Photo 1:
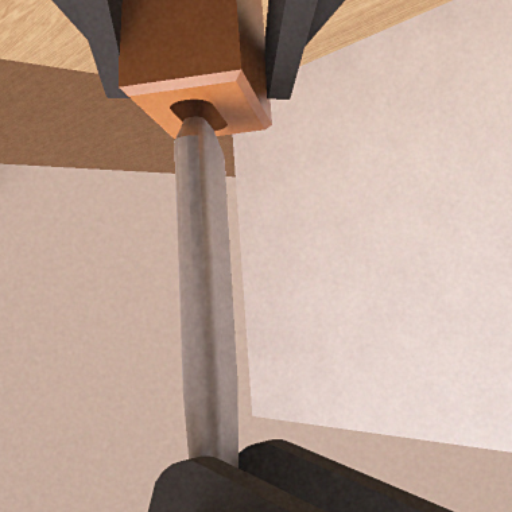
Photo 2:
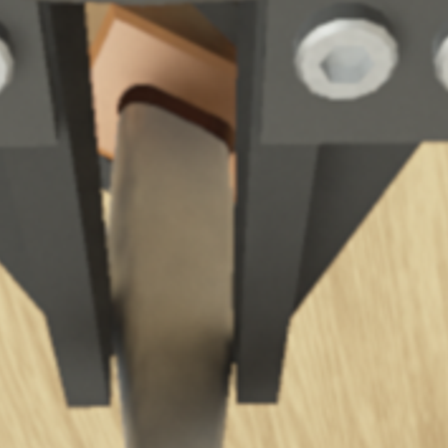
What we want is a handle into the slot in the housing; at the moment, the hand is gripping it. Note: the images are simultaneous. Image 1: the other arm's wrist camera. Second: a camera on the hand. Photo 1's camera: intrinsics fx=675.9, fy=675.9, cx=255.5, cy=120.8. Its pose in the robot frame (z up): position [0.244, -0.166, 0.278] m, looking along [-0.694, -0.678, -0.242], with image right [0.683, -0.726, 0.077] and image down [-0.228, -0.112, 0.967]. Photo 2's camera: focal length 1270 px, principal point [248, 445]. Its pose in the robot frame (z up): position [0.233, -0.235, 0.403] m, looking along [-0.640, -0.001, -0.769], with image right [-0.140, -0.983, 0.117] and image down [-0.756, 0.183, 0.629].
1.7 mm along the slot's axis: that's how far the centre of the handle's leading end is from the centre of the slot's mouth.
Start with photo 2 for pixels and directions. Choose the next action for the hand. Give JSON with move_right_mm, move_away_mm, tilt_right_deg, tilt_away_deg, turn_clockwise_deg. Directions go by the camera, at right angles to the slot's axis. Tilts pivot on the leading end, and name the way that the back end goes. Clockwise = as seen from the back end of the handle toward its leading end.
{"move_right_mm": 0.5, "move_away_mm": 0.2, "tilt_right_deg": 0, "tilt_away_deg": 0, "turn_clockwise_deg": 0}
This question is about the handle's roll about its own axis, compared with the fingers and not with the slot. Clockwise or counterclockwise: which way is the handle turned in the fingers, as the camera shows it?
clockwise
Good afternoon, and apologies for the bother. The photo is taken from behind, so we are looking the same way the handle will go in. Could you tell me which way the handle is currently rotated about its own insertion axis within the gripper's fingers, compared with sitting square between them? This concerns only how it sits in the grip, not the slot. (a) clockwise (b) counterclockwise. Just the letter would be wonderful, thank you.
a
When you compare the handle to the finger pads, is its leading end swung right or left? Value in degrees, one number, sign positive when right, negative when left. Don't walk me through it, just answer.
0
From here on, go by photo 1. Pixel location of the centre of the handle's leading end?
[199, 125]
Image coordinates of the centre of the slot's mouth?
[199, 116]
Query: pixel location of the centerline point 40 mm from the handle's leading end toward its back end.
[211, 389]
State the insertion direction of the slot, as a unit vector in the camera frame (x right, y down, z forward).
[-0.07, -0.94, 0.33]
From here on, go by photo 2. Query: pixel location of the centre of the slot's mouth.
[177, 125]
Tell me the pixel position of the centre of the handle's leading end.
[173, 128]
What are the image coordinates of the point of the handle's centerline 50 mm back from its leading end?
[173, 331]
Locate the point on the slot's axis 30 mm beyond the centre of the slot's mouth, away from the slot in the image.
[177, 230]
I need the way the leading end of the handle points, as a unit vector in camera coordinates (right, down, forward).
[-0.05, -0.59, 0.80]
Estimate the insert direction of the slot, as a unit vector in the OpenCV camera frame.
[-0.05, -0.59, 0.80]
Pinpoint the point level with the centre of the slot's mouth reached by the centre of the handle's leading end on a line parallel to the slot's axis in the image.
[173, 123]
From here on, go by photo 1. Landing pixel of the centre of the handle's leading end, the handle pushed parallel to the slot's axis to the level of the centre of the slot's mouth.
[198, 115]
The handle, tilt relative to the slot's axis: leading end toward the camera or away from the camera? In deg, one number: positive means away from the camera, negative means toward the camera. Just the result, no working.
0
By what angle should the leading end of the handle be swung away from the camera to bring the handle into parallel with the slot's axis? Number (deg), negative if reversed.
0
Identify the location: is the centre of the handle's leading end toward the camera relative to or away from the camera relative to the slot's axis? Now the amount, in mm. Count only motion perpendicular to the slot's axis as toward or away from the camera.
Toward, 0.5 mm
